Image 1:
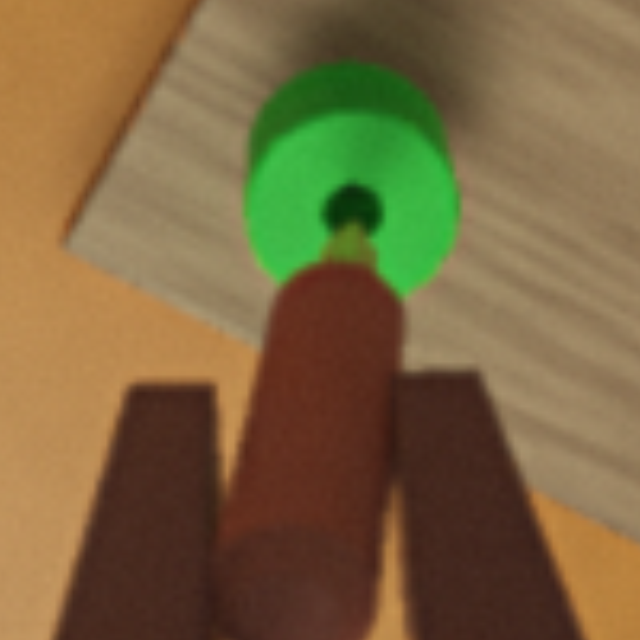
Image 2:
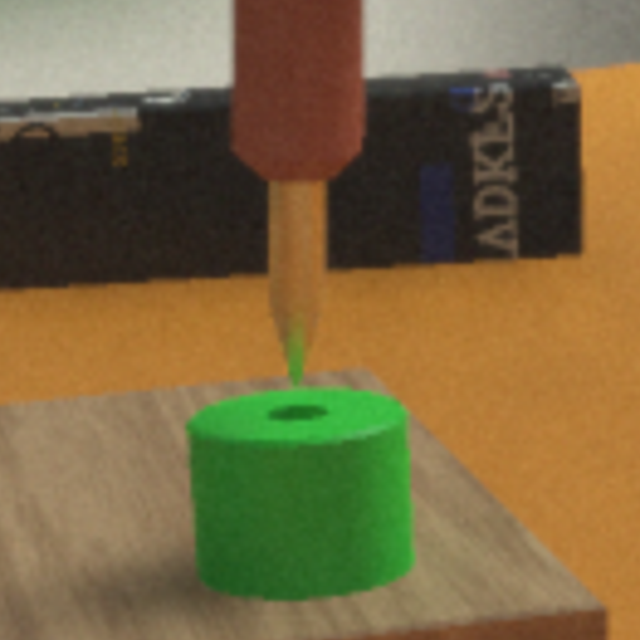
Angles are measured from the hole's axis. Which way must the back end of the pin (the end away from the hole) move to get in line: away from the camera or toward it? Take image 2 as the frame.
Away from the camera
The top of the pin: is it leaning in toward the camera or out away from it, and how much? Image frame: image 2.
In toward the camera, 4.6 degrees
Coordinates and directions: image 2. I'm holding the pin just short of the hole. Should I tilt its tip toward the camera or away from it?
Toward the camera.
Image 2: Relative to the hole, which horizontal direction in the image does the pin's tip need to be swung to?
Right
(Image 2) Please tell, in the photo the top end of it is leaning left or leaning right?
right
